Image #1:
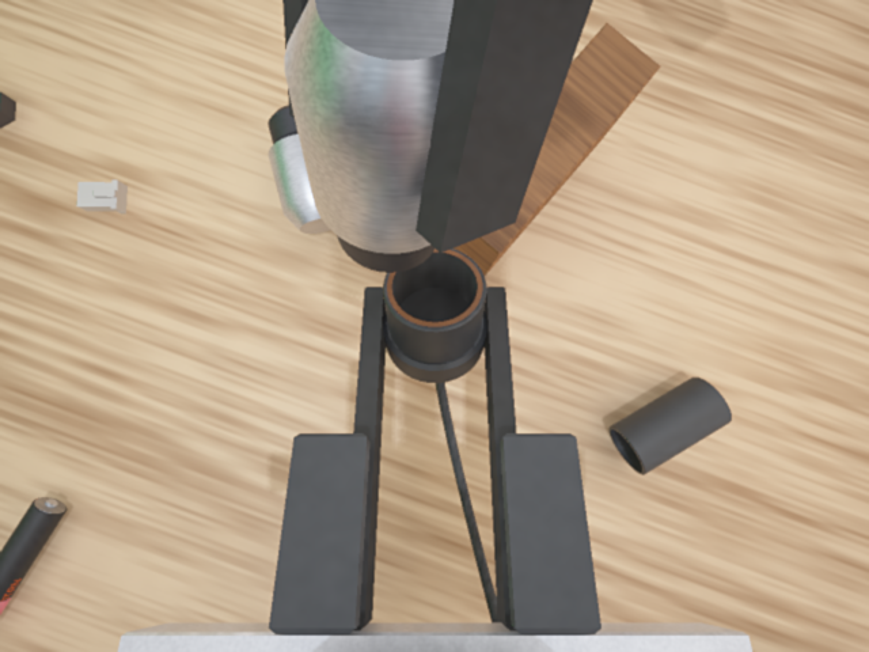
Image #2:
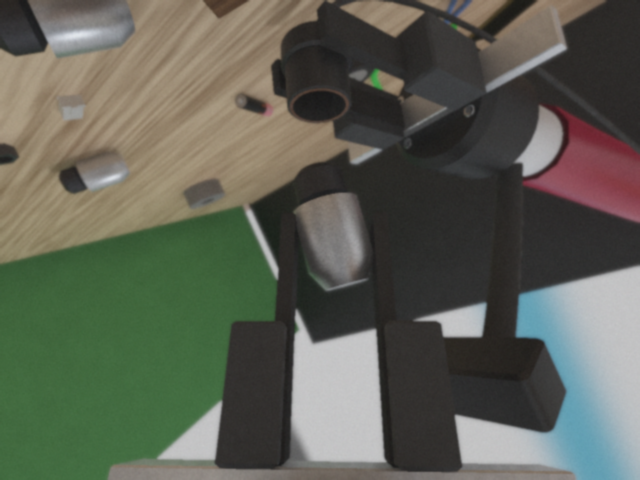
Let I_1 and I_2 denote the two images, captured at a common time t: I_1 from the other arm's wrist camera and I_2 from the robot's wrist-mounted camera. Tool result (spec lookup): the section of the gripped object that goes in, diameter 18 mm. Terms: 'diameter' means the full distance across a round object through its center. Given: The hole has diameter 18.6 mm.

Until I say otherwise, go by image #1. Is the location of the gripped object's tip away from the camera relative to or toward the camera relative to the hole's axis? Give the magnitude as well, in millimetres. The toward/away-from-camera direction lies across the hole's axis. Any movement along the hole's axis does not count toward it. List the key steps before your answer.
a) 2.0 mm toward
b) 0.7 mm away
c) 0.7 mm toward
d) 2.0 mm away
Image #1: tip at (388, 234), hole at (434, 285)
Image #2: tip at (315, 169), hole at (319, 106)
Let g be the gap along the axis, d the offset away from image #1's camera, and s the offset to the right in image #1
s ≈ -8.3 mm
In image #1 it looks 9.2 mm out along the axis: 0.57 g + 0.82 d + 0.06 s = 9.2
In image #2 it looks 21.1 mm out along the axis: 0.84 g - 0.3 d - 0.45 s = 21.1
Solving: g = 19.9 mm, d = -2.0 mm
Answer: a
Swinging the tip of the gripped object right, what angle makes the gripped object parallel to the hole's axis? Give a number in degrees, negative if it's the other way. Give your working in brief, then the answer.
Tip at (388, 234)
30 mm back along its center line: (392, 102)
If it were straight, that would be at (367, 72)
The difference has a component of 24.0 px right
At about 8.25 px/mm, that's 24.0 / 8.25 = 2.9 mm
Its rear end leans asin(2.9 / 30) = 6° that way, so its tip points left
Answer: 6
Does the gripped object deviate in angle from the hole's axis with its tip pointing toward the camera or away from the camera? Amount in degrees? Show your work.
Tip at (388, 234)
30 mm back along its center line: (392, 102)
If it were straight, that would be at (367, 72)
The difference has a component of 26.8 px toward the camera
At about 5.03 px/mm, that's 26.8 / 5.03 = 5.3 mm
Its rear end leans asin(5.3 / 30) = 10° that way, so its tip points away from the camera
Answer: away, 10 degrees
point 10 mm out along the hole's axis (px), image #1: (434, 256)
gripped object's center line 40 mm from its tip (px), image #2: (345, 277)
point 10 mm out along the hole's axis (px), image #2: (320, 133)
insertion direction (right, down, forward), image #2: [-0.06, -0.98, 0.21]
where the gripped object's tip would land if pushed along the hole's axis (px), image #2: (312, 119)
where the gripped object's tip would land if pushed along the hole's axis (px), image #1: (396, 296)
